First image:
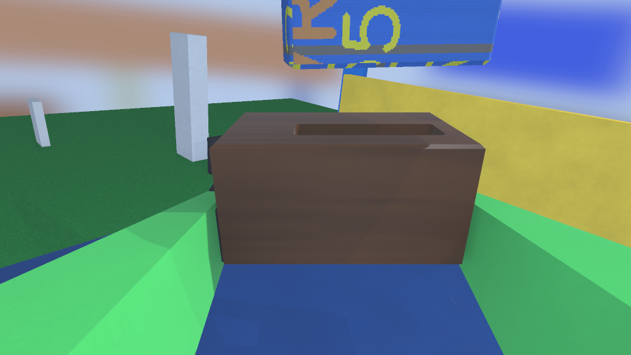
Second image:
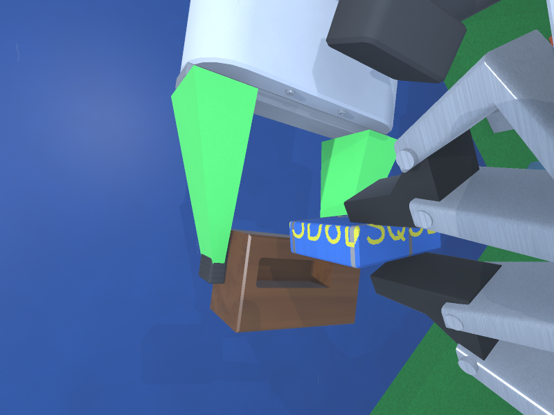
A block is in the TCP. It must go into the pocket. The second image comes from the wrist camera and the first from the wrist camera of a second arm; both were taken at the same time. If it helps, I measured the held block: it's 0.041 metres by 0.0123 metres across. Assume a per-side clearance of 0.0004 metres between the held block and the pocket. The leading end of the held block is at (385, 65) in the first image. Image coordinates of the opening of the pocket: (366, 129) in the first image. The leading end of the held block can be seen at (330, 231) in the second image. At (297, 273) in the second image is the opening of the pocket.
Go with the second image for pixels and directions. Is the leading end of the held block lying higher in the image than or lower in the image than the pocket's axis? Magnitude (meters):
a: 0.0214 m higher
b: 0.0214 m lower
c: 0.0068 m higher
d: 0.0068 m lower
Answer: a

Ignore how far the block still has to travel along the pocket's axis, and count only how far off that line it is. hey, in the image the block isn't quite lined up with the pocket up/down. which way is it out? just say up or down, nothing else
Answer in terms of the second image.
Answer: up

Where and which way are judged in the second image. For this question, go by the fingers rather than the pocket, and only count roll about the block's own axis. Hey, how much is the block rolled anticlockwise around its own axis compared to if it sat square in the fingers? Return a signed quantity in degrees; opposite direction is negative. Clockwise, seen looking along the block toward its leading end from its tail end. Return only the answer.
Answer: -22

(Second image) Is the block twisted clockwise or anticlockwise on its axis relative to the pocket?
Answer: anticlockwise

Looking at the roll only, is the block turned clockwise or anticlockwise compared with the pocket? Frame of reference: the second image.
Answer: anticlockwise

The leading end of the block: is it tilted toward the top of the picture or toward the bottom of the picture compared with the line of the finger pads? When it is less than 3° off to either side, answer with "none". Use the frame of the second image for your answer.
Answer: none
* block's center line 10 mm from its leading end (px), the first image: (389, 11)
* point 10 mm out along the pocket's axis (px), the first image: (368, 93)
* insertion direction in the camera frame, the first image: [0.00, 0.92, 0.38]
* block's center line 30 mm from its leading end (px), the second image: (389, 237)
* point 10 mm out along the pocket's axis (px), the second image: (310, 278)
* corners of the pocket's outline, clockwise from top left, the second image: (259, 257), (333, 261), (330, 288), (255, 288)
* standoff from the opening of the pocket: 0.0190 m
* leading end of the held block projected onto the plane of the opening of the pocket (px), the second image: (303, 227)
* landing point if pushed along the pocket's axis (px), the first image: (378, 152)

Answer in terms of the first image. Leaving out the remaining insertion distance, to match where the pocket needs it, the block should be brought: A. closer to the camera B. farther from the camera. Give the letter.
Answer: B

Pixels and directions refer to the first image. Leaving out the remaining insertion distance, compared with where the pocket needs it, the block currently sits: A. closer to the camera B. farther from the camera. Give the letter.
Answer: A
